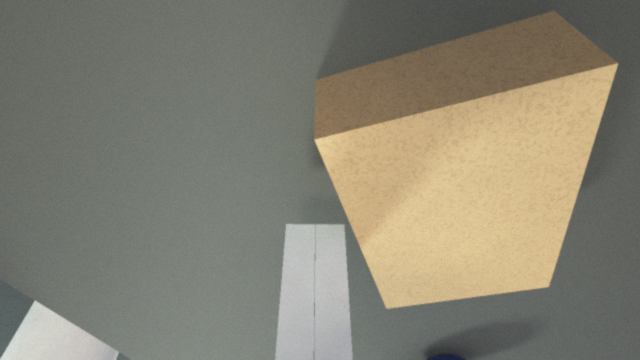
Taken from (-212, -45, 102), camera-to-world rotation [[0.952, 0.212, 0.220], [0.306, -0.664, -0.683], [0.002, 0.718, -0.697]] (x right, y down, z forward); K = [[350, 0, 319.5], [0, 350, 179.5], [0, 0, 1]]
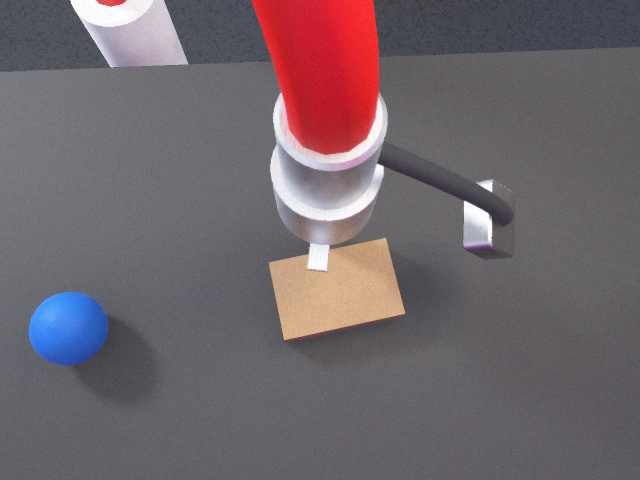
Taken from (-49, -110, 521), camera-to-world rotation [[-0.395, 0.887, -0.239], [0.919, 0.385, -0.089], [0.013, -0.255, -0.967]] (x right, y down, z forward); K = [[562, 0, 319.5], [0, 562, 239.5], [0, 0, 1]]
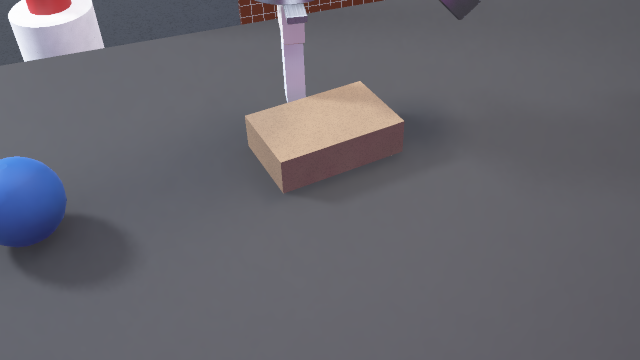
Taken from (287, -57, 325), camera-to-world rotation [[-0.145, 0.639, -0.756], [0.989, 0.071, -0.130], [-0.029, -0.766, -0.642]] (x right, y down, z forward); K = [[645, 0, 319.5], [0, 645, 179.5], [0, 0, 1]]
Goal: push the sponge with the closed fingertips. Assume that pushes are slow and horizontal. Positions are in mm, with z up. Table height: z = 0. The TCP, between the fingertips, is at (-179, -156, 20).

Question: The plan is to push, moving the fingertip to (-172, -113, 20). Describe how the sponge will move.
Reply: It slides, and turns clockwise by about 20° (seen from above).

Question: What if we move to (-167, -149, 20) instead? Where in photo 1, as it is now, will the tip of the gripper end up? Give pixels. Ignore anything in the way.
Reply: (347, 231)

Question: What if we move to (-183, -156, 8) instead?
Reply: (304, 209)

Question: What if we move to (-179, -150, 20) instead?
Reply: (317, 227)

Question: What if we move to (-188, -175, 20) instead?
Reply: (280, 255)
